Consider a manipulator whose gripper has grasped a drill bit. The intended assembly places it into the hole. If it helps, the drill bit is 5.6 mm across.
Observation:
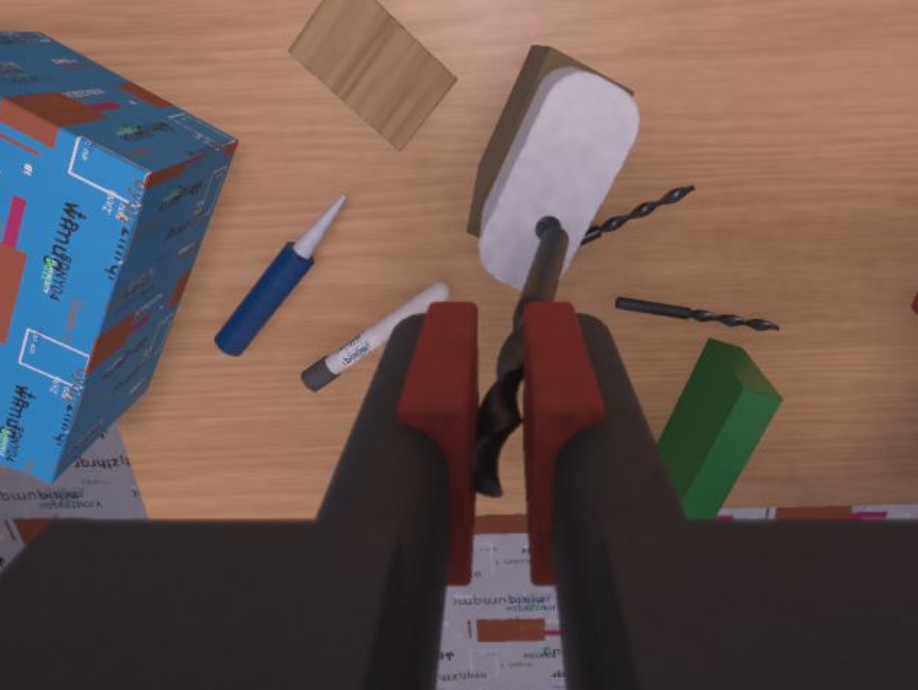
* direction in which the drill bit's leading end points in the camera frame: [0.17, -0.52, 0.84]
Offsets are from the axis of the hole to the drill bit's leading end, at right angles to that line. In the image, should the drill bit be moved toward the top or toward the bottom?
Bottom
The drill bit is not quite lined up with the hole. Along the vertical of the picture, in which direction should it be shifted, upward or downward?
Downward
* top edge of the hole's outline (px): (548, 215)
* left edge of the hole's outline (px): (535, 229)
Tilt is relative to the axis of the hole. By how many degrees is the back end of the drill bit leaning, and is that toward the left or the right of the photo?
10°, toward the left.
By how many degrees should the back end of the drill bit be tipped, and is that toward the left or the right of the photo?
10°, toward the right.
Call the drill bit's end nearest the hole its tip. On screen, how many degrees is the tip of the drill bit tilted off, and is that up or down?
5°, up
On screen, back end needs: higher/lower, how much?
Higher, 5°
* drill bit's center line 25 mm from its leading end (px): (540, 288)
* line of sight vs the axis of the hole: 14°
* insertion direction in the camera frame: [0.00, -0.46, 0.89]
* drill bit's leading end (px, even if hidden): (555, 239)
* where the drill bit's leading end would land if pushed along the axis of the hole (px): (550, 222)
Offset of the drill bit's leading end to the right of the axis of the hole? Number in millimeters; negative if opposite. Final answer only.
+0.5
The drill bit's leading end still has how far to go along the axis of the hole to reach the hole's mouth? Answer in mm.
Hard to tell when looking along the axis: about 1 to 17 mm. A look from the side would help.
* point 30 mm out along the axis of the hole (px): (558, 269)
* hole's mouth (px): (548, 229)
